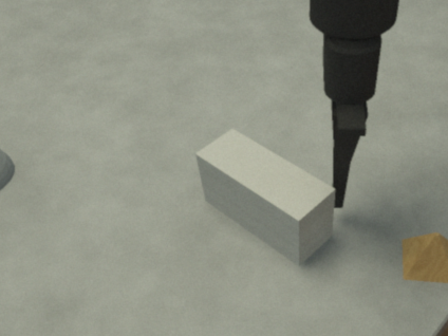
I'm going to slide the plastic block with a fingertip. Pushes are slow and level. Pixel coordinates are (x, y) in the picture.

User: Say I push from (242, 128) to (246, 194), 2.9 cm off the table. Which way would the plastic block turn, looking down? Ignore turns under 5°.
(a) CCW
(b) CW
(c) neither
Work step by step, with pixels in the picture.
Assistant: In the picture, it goes mostly down.
The center of mass is at (264, 195).
The push's line passes left of the center of mass.
Pushing down, left of the center of mass, turns it counterclockwise.
Answer: a
